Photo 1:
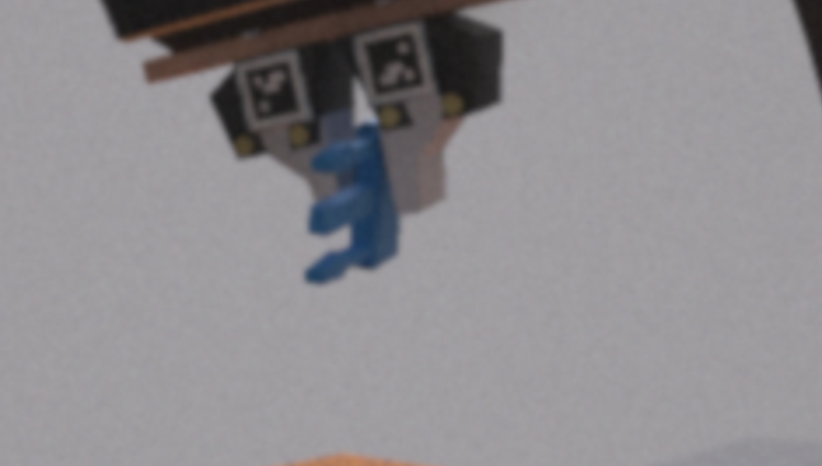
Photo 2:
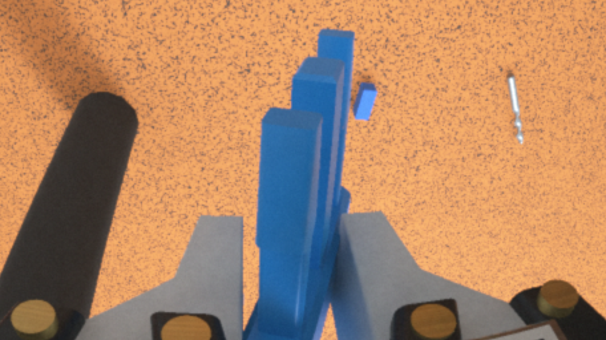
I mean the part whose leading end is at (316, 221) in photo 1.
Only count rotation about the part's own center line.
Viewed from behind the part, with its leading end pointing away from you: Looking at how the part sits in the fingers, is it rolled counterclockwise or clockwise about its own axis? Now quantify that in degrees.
counterclockwise, 18 degrees

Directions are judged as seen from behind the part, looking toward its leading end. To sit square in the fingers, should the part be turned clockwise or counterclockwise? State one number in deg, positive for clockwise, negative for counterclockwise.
18

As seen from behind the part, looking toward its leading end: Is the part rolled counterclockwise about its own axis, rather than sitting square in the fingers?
yes
